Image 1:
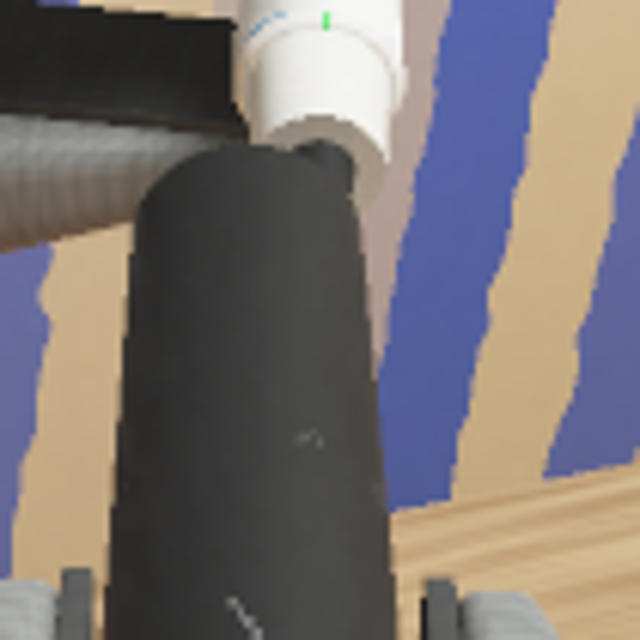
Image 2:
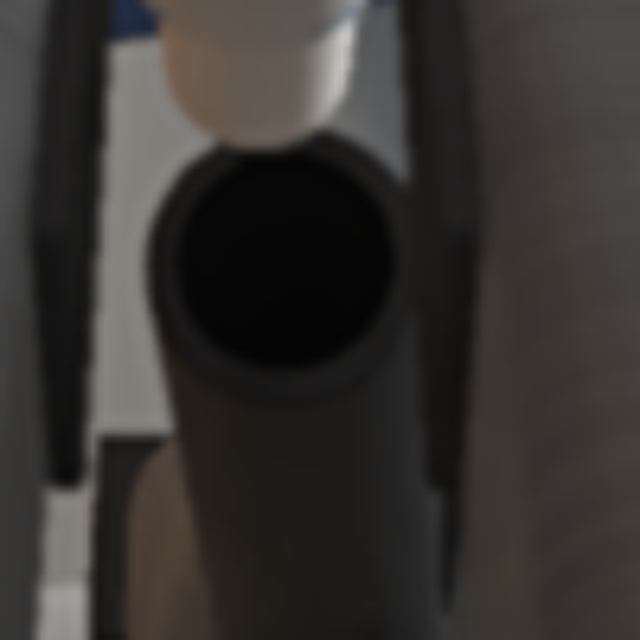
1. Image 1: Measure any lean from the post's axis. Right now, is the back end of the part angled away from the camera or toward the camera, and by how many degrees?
Toward the camera, 3.5 degrees
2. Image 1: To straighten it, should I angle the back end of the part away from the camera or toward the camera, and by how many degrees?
Away from the camera, 3.5 degrees
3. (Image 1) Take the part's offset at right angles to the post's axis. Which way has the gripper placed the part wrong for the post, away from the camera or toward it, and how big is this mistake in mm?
Toward the camera, 1.6 mm.
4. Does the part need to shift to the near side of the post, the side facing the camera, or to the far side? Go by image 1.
far
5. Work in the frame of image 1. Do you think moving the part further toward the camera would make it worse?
Yes
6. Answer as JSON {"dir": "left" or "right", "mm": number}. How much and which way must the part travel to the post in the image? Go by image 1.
{"dir": "right", "mm": 4.7}
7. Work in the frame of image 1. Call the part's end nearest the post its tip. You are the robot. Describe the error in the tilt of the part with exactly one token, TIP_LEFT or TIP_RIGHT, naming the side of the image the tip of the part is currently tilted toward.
TIP_LEFT
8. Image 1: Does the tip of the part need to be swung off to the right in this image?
Yes.
